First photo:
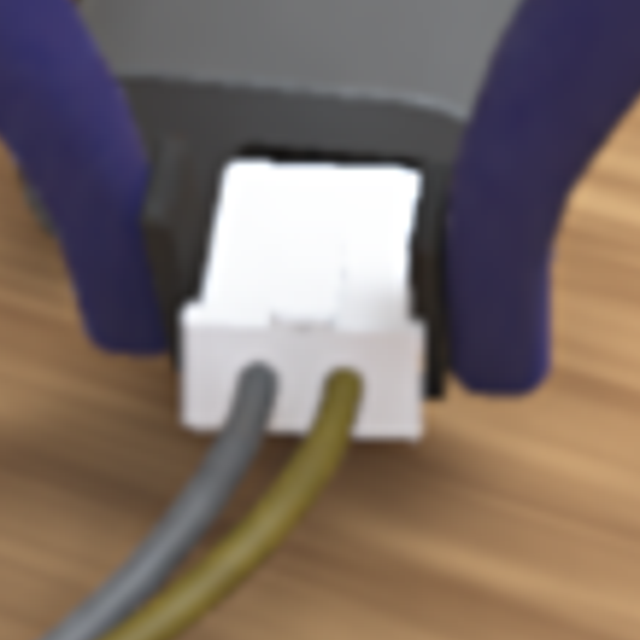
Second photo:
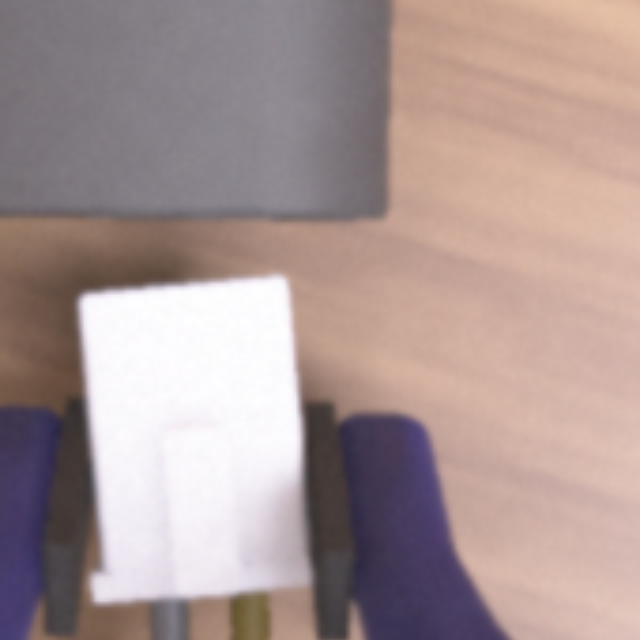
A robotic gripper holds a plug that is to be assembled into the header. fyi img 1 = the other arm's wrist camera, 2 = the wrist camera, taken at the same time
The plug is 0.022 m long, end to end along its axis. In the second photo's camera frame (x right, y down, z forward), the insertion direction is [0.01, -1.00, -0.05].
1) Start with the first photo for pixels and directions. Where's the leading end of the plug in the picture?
(325, 215)
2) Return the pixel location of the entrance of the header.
(337, 200)
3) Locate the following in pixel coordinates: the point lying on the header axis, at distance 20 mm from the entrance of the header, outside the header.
(288, 355)
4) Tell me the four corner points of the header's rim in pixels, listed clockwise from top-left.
(237, 141), (439, 161), (435, 258), (239, 237)
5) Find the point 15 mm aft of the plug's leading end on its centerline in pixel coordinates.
(310, 324)
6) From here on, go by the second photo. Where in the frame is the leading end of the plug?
(182, 287)
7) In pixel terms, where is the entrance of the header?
(183, 217)
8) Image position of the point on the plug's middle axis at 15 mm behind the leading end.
(200, 490)
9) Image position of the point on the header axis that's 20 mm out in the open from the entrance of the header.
(179, 482)
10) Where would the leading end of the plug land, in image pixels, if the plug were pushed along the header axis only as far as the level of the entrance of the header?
(183, 216)
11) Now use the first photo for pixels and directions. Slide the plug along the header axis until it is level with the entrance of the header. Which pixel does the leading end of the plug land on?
(338, 176)
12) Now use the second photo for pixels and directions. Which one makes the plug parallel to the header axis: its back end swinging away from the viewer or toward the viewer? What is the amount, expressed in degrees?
4° away
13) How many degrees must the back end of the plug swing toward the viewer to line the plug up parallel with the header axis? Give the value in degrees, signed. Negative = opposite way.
-4
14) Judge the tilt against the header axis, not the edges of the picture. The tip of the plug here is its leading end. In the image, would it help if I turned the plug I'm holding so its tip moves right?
Yes
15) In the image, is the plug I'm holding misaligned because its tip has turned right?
No
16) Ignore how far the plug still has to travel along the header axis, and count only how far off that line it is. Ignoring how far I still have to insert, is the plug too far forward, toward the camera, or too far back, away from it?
It's too far forward.
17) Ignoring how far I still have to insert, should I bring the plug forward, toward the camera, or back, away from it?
I should bring it back.
